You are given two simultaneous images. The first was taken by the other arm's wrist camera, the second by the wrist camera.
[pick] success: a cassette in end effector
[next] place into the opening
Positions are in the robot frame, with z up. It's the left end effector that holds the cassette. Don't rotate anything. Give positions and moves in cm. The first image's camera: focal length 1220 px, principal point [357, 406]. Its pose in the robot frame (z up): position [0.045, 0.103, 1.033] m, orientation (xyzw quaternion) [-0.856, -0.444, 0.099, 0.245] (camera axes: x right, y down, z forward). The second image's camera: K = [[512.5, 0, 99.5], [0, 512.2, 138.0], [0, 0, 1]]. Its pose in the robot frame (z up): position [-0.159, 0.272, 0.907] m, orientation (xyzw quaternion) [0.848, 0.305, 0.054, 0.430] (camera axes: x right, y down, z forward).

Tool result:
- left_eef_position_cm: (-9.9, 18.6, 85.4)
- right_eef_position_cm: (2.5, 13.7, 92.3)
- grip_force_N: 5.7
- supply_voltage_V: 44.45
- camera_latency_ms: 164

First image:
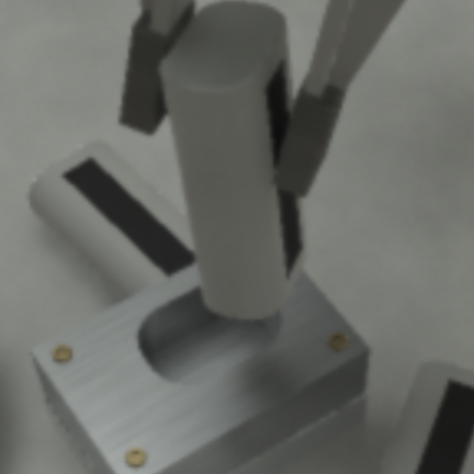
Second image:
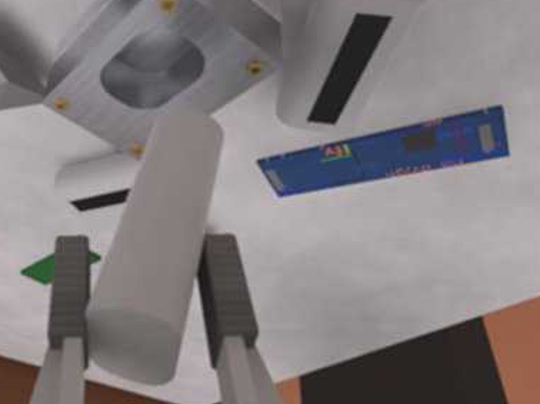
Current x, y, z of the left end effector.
(-9.9, 18.6, 85.4)

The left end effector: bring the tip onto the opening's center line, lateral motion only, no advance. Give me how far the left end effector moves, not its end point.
(-1.1, -0.7, 0.0)
